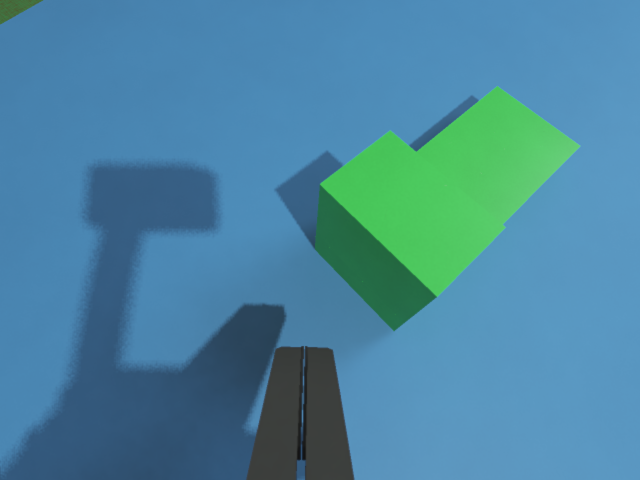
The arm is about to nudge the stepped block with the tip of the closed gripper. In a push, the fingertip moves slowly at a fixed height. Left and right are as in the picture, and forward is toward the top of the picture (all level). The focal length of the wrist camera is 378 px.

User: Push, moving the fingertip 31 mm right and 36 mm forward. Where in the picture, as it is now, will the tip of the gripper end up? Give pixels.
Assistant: (403, 235)

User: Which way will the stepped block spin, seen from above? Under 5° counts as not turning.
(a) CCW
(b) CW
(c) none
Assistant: c
